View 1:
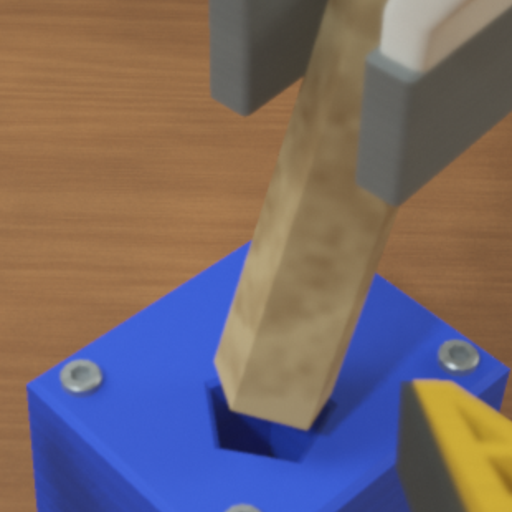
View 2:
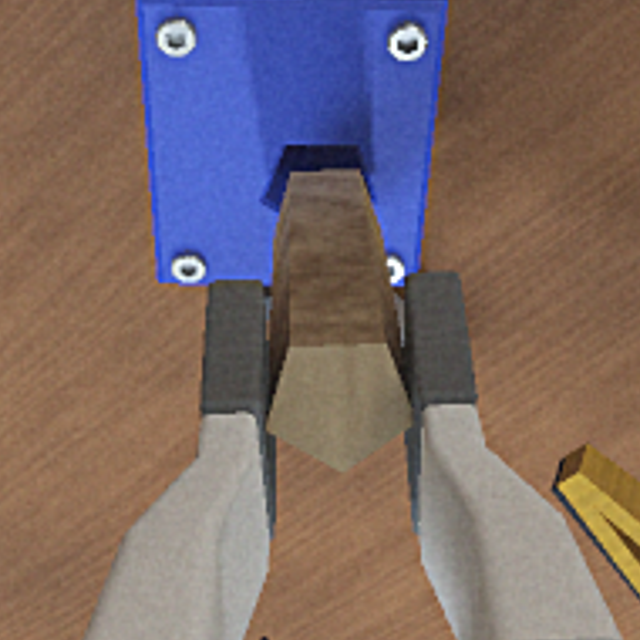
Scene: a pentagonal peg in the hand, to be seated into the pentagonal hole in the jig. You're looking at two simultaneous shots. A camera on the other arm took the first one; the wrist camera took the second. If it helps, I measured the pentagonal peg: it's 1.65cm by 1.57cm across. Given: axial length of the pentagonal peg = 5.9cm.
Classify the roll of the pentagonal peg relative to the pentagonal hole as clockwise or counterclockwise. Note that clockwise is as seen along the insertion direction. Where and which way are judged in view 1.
counterclockwise
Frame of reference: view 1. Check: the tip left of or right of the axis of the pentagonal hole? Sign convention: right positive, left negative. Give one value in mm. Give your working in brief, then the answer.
Tip at [271, 388], pentagonal hole at [267, 410]
Gap along the axis ≈ 6.1 mm
Pushed straight in, it lands at [269, 417]
Its miss has a component of 2.6 px right
Scale that way ≈ 7.31 px/mm
Offset = 2.6 / 7.31 = 0.4 mm
So: +0.4
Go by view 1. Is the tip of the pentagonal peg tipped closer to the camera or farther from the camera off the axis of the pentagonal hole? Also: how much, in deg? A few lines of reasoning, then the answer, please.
Tip at [271, 388]
30 mm back along its center line: [337, 197]
If it were straight, that would be at [286, 224]
The difference has a component of 40.3 px farther from the camera
At about 5.54 px/mm, that's 40.3 / 5.54 = 7.3 mm
Its tail end leans asin(7.3 / 30) = 14° that way, so its tip points closer to the camera
So: closer, 14°
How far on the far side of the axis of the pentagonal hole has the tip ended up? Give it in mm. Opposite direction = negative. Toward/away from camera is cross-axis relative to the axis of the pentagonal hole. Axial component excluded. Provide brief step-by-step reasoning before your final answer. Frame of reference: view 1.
View 1: tip at [271, 388], pentagonal hole at [267, 410]
View 2: tip at [326, 214], pentagonal hole at [319, 187]
Let g be the gap along the axis, d the offset away from view 1's camera, and s the offset to the right in view 1
s ≈ 0.4 mm
In view 1 it looks 2.9 mm out along the axis: 0.64 g + 0.77 d = 2.9
In view 2 it looks 4.3 mm out along the axis: 0.6 g - 0.63 d - 0.49 s = 4.3
Solving: g = 6.1 mm, d = -1.3 mm
So: -1.3
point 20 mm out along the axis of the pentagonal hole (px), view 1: [276, 309]
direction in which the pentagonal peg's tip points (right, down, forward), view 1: [-0.24, 0.85, 0.46]
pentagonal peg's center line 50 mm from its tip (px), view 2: [337, 364]
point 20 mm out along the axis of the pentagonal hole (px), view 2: [322, 270]
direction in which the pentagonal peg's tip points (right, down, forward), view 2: [-0.04, -0.38, 0.92]
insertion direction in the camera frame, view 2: [-0.04, -0.65, 0.76]
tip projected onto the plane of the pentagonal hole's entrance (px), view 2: [325, 190]
